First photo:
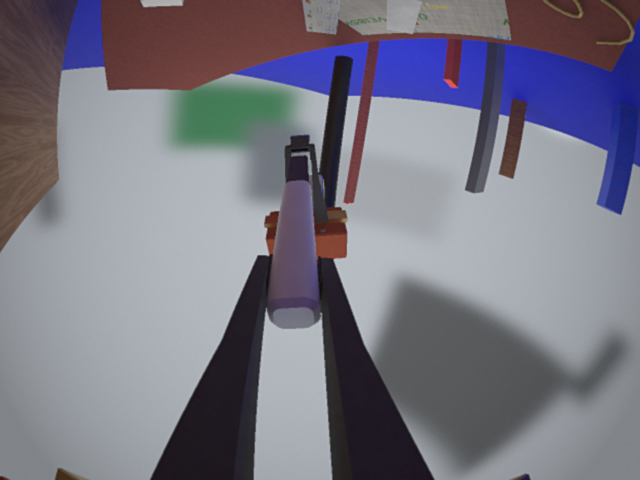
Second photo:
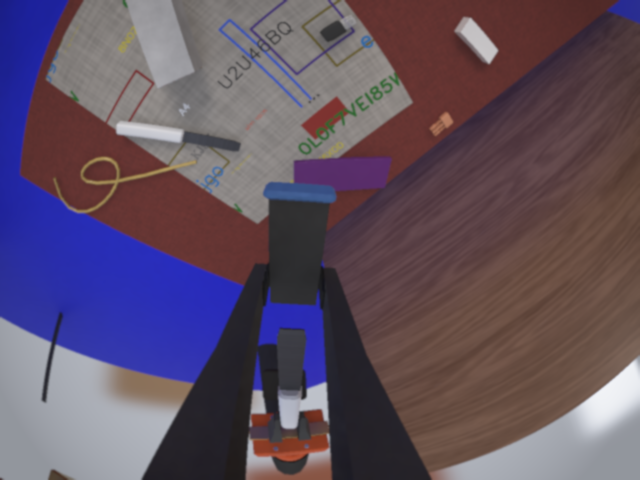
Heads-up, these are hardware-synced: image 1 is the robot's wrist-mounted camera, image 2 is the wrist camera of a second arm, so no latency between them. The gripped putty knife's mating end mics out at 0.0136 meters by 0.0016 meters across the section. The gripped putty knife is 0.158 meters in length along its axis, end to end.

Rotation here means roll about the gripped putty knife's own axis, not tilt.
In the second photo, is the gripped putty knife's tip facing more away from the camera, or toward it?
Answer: Toward
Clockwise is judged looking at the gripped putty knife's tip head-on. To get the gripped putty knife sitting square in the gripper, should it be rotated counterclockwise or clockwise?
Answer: Counterclockwise
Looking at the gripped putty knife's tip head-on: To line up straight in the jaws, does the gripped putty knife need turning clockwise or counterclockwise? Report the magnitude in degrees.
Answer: Counterclockwise, 7°
